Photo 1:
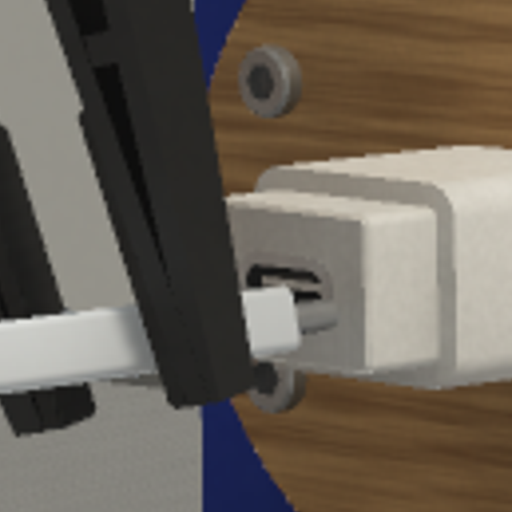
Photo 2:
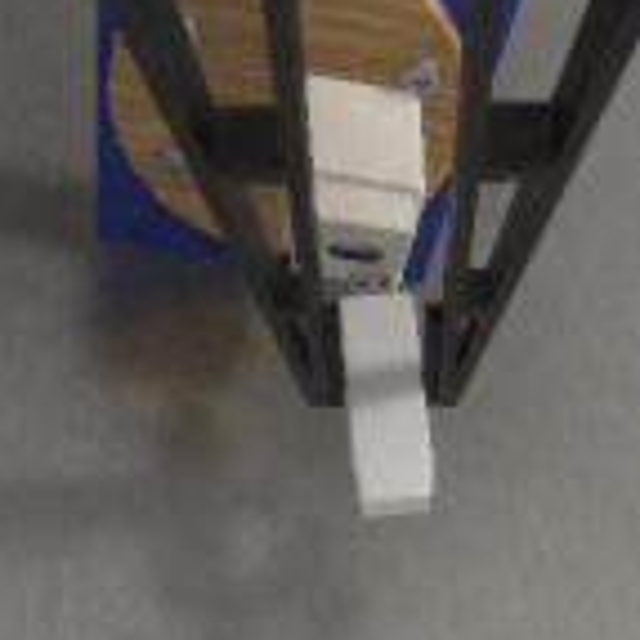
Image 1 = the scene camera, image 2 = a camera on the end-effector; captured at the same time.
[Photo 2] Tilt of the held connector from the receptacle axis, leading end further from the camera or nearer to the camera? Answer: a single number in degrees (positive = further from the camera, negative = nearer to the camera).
0

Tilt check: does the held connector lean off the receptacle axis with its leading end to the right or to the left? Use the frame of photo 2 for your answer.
Left

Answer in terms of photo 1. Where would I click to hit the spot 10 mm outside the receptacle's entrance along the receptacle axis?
[195, 296]

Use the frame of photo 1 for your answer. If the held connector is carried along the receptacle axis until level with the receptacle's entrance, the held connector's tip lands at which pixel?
[319, 316]

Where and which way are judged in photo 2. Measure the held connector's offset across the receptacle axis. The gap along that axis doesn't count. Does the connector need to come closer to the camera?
Yes.

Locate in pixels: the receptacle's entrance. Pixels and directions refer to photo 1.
[284, 285]

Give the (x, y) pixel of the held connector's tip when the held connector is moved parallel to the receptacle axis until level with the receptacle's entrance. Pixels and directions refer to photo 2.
[372, 266]

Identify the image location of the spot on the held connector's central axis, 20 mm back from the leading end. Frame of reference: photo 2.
[381, 367]

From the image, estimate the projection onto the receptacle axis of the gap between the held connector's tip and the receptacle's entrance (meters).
0.0019

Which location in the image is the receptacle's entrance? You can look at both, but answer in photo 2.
[352, 253]

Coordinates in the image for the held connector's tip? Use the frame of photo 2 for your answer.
[372, 274]

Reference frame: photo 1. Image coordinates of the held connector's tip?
[302, 318]

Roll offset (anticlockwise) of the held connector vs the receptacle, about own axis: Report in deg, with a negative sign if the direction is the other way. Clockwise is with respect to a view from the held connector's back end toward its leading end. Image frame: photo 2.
13

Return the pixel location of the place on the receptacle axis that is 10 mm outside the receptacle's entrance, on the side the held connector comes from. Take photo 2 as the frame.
[353, 298]
